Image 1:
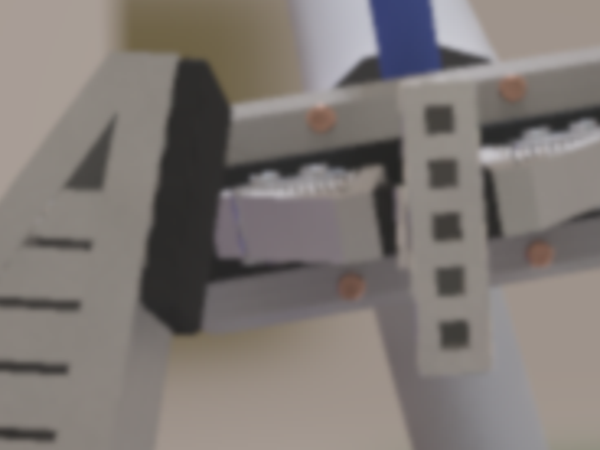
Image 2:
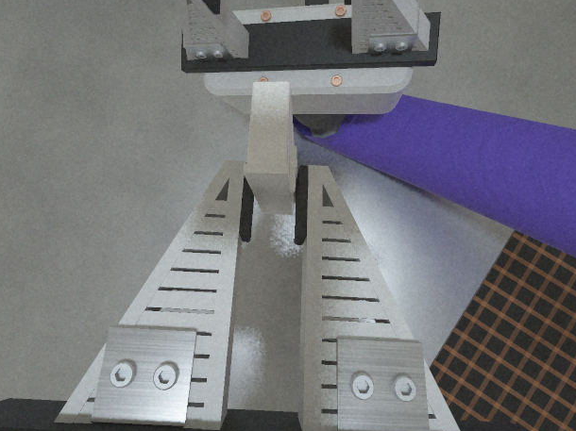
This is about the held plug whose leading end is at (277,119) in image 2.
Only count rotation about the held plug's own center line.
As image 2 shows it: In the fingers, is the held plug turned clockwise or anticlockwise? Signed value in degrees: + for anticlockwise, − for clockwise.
6

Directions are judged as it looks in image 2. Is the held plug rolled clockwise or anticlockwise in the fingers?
Anticlockwise
